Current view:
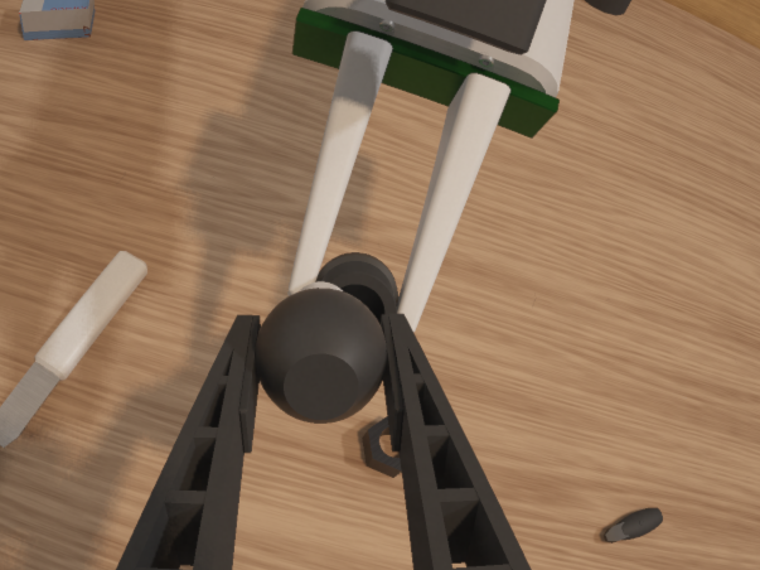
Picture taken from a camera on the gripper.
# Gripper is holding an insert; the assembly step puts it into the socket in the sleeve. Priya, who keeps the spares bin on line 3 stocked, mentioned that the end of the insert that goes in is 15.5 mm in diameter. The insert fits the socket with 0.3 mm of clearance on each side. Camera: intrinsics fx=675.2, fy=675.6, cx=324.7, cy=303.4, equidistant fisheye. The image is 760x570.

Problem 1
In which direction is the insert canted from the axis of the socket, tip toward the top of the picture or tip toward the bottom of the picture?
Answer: Up

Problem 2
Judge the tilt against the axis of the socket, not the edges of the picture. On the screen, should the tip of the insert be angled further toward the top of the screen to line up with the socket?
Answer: No

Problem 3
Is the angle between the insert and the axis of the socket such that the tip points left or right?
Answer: Left

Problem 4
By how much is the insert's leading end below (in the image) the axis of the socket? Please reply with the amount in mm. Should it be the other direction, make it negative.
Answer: -3.0

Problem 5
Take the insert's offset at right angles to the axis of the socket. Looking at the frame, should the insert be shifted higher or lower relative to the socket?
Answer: Lower

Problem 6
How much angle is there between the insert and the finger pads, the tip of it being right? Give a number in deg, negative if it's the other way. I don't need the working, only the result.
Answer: 0
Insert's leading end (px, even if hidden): (320, 305)
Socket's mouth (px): (355, 312)
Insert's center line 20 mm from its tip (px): (320, 335)
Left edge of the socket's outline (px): (326, 312)
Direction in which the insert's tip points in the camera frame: [-0.01, -0.35, 0.94]
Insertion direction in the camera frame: [0.04, -0.25, 0.97]
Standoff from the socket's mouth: 4.5 mm
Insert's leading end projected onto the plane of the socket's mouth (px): (321, 301)
